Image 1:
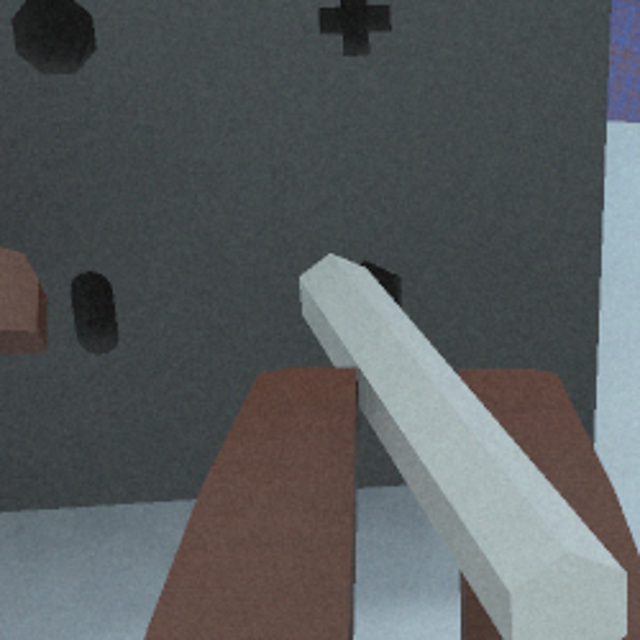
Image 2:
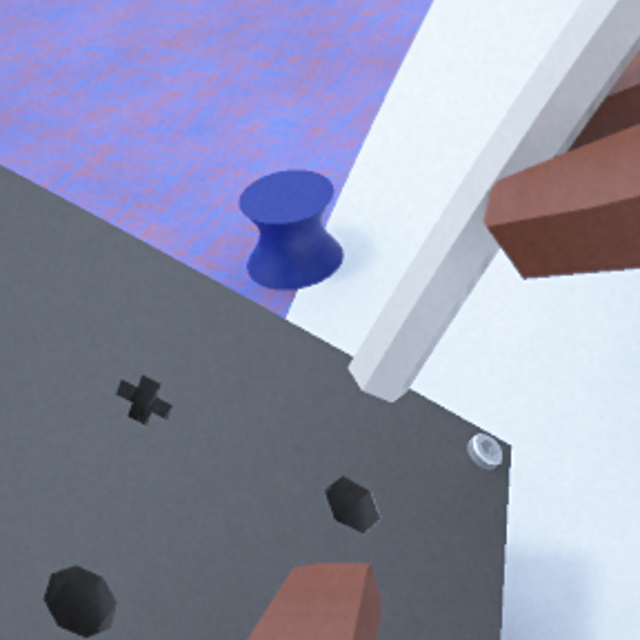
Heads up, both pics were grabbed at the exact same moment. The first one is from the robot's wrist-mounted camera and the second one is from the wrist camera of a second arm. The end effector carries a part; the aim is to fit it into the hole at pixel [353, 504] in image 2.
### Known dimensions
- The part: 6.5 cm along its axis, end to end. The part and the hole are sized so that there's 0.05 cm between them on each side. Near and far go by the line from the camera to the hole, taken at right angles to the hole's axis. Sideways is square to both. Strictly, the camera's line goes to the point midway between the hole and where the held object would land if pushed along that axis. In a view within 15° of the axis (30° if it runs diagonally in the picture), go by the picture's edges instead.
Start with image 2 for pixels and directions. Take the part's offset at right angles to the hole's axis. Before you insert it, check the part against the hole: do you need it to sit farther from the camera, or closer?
Farther
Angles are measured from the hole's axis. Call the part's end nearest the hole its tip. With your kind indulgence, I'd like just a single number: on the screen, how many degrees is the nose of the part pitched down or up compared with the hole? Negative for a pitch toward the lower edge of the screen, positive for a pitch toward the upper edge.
-11°
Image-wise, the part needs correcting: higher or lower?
Lower
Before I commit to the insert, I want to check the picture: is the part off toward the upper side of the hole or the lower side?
It's off toward the upper side in the picture.
